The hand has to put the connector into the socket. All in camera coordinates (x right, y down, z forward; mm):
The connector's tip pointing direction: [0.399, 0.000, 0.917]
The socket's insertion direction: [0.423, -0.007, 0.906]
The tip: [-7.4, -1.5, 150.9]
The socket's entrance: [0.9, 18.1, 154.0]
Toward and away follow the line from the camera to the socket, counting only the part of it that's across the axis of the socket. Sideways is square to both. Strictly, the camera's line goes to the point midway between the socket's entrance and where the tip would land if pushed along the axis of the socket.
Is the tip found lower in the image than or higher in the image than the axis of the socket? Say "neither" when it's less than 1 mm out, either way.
higher
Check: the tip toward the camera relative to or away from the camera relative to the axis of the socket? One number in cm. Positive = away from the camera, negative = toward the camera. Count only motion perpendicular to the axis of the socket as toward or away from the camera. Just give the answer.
0.3
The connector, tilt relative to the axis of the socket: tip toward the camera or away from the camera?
away
